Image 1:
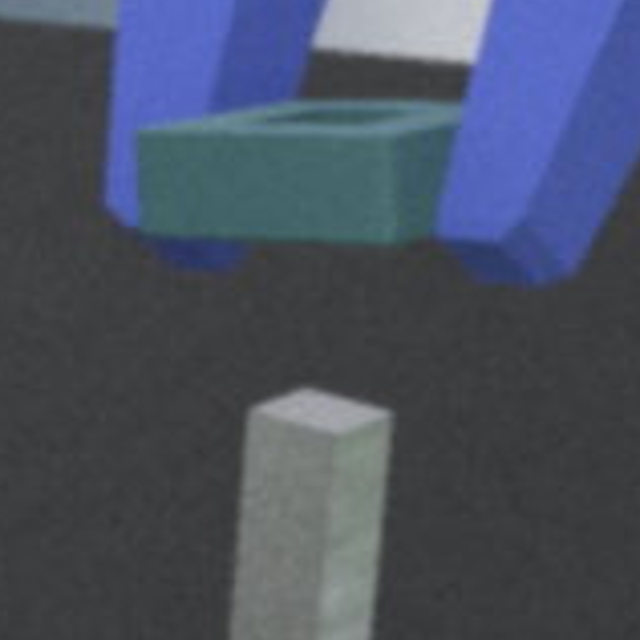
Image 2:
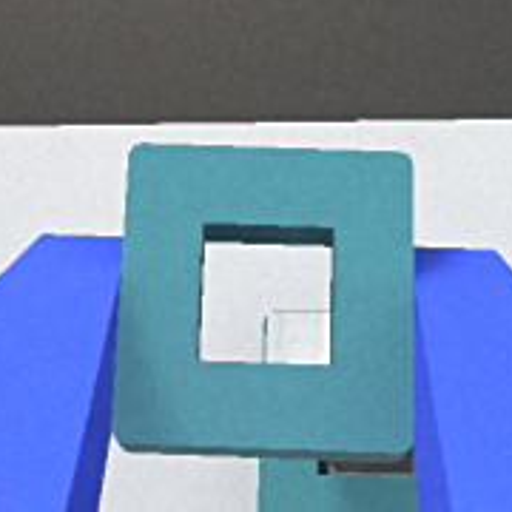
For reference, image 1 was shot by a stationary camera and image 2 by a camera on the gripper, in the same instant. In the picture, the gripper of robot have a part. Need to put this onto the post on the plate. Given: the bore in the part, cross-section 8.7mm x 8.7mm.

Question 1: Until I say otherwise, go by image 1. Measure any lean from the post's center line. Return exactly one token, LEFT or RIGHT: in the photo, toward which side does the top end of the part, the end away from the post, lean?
LEFT

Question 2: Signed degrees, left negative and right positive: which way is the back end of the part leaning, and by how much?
-8°

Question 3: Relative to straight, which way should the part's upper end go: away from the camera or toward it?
Its upper end should go toward the camera.

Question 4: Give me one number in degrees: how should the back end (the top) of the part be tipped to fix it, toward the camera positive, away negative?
+7°

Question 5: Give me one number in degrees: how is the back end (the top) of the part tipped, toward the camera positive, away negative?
-7°

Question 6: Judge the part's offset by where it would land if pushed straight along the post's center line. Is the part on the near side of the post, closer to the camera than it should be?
Yes
